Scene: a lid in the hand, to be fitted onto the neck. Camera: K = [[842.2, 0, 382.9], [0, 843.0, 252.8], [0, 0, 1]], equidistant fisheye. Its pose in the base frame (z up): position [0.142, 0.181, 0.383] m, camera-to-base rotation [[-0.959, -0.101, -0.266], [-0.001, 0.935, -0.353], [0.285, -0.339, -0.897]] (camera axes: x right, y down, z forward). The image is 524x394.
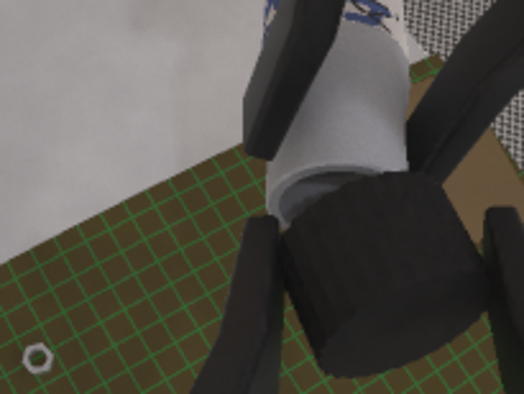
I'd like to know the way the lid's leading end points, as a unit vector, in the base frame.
[0.34, -0.91, -0.25]

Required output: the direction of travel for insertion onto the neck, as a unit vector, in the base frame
[0.00, -0.98, -0.18]

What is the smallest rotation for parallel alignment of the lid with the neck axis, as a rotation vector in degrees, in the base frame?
[-5, 4, -20]

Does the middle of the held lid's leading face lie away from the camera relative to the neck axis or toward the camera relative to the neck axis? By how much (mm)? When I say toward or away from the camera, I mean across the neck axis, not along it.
Toward, 0.8 mm

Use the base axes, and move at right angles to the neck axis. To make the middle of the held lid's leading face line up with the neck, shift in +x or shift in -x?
+x

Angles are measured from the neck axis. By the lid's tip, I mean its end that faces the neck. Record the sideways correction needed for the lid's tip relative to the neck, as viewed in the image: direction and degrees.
Right, 21°
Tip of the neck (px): (338,206)
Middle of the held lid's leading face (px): (361,230)
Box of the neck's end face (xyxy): [268, 164, 406, 242]
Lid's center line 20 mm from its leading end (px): (403,317)
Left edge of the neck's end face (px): (268,208)
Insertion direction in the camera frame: [-0.05, -0.86, 0.51]
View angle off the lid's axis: 61°
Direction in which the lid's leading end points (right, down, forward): [-0.40, -0.80, 0.45]
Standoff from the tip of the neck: 6.3 mm
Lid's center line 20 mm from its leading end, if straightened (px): (365,324)
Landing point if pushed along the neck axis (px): (359,203)
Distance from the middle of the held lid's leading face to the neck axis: 4.4 mm
